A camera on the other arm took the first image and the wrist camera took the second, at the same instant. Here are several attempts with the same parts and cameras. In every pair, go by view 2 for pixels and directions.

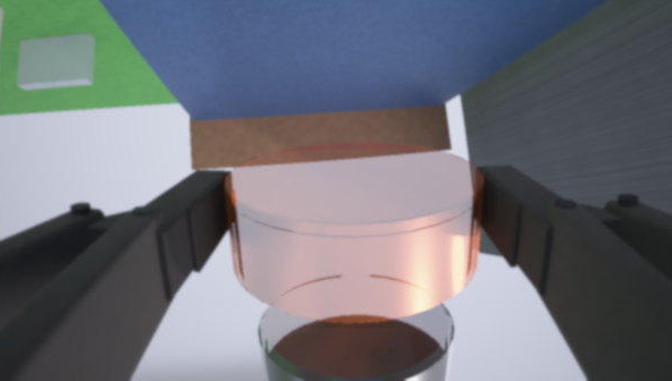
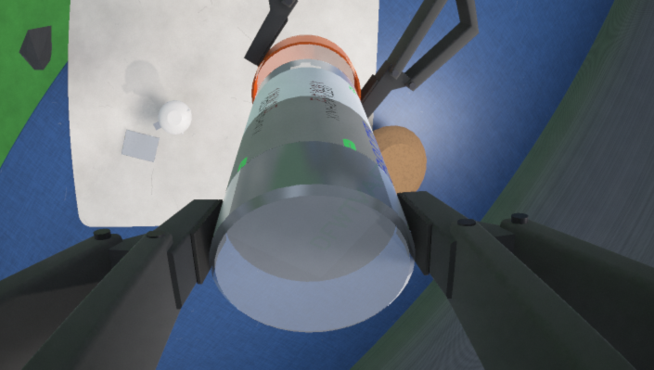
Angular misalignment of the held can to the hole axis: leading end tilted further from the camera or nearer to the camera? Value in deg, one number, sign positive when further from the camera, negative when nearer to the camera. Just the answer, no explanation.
0.0
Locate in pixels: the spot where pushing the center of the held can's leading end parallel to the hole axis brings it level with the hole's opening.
[306, 95]
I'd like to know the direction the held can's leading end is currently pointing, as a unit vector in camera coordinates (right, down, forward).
[-0.03, -0.46, 0.89]

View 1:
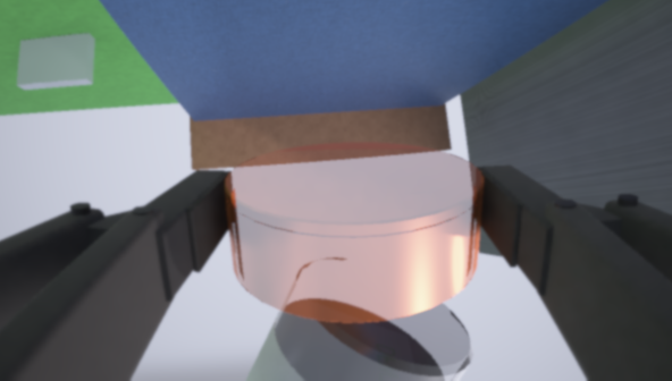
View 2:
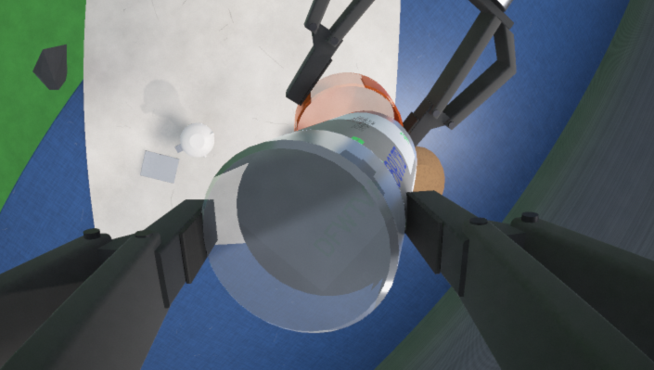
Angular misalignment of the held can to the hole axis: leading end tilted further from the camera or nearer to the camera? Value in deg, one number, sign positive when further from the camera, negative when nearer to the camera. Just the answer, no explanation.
22.6
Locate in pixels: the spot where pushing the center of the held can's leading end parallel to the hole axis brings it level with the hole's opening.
[361, 146]
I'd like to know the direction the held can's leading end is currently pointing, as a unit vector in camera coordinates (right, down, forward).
[0.29, -0.15, 0.94]

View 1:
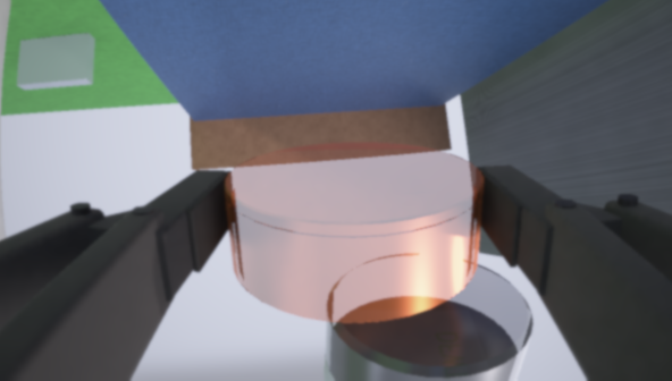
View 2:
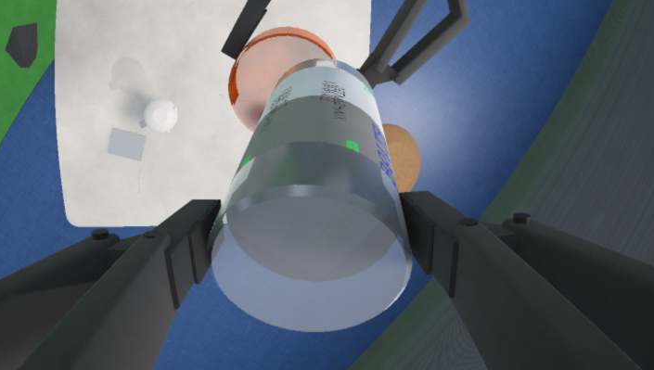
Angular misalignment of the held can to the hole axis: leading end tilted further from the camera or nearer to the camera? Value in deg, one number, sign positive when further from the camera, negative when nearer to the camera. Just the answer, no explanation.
-0.3
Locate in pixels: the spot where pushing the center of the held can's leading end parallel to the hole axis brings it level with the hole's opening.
[321, 100]
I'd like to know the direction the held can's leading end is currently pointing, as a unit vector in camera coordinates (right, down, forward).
[0.05, -0.46, 0.89]

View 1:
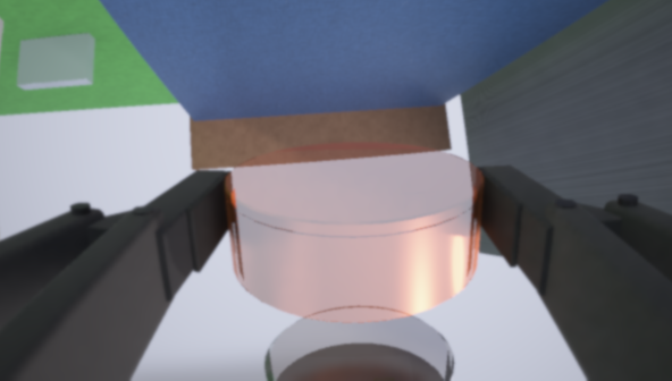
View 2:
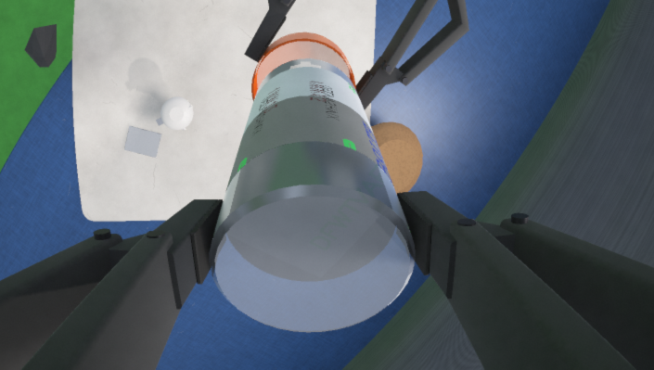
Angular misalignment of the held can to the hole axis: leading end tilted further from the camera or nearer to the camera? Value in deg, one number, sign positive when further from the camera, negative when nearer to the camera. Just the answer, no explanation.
-0.1
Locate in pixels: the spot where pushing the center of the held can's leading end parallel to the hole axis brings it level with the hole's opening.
[305, 88]
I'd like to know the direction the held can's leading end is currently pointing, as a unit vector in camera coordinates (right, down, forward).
[-0.03, -0.46, 0.89]

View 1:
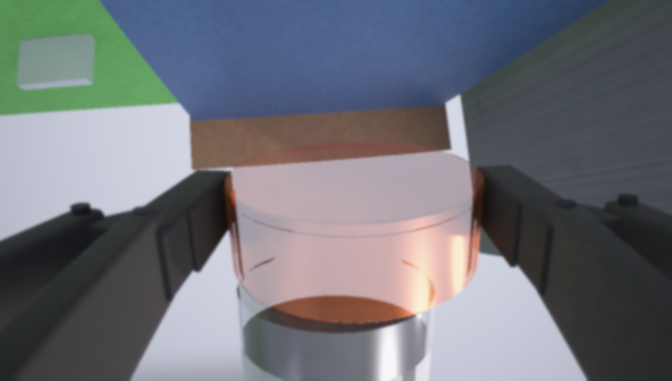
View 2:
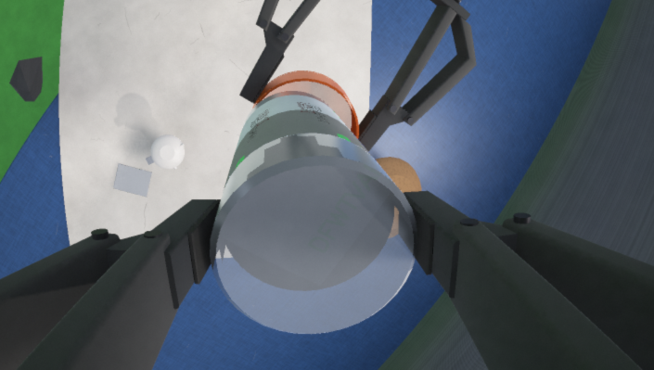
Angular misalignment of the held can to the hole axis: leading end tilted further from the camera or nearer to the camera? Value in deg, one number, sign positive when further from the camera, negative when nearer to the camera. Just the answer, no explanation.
6.8
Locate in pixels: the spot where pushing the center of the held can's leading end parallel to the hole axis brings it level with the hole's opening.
[291, 134]
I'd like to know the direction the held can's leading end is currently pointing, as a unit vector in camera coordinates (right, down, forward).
[-0.11, -0.27, 0.96]

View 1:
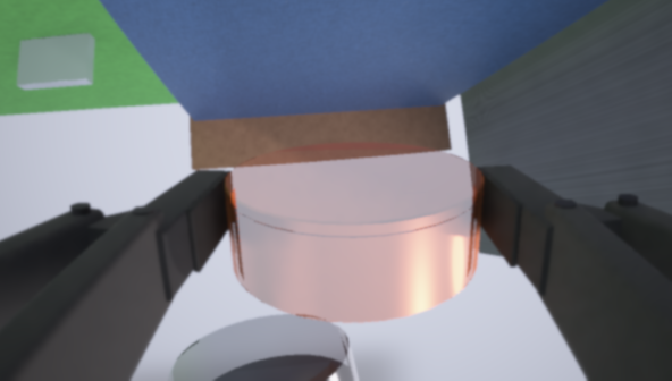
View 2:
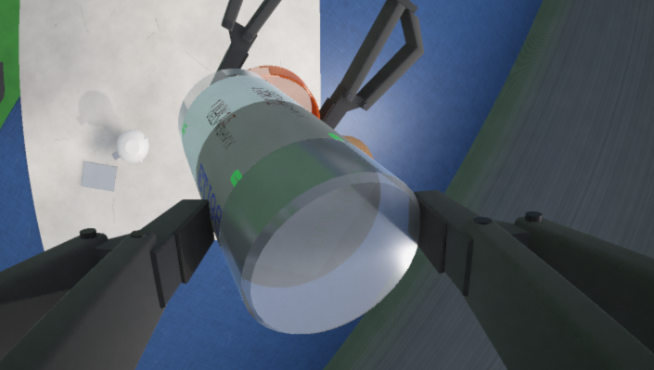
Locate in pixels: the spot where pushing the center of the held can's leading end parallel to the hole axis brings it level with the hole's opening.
[229, 99]
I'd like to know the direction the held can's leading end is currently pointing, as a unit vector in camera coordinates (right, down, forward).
[-0.43, -0.39, 0.81]
